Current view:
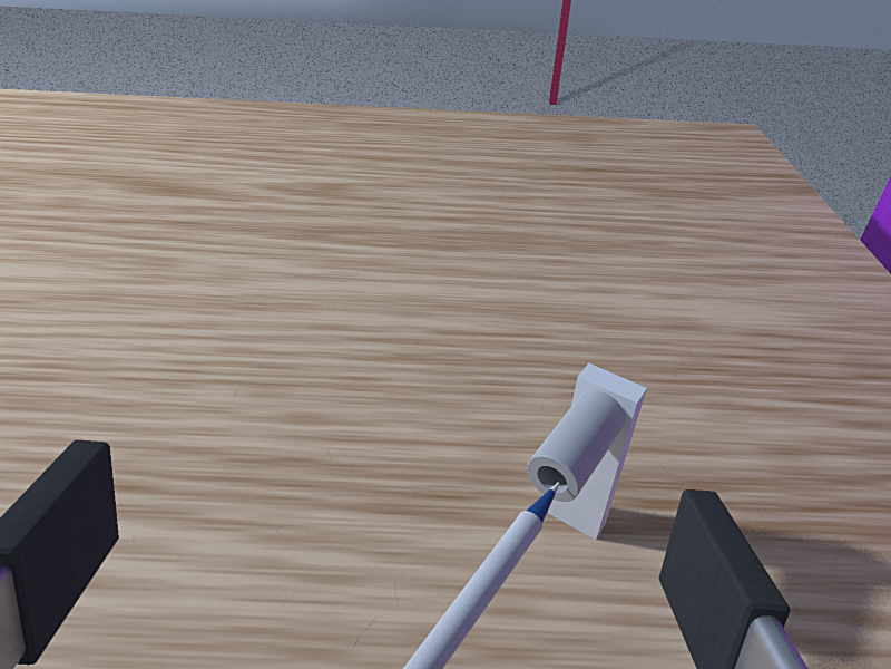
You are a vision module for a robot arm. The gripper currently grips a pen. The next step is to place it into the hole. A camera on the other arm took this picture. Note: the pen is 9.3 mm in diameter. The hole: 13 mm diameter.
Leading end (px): [558, 483]
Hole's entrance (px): [552, 479]
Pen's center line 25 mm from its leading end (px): [526, 527]
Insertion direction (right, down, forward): [0.57, -0.49, 0.66]
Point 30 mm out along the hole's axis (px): [513, 532]
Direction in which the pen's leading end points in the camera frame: [0.57, -0.49, 0.66]
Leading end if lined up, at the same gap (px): [550, 481]
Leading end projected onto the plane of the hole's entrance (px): [560, 481]
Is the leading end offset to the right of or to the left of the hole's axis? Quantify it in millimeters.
Right, 3 mm
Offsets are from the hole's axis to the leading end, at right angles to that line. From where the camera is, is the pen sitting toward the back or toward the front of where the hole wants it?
front
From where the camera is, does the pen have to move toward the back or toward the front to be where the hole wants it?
back
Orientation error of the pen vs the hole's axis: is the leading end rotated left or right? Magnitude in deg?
Right, 0.5°
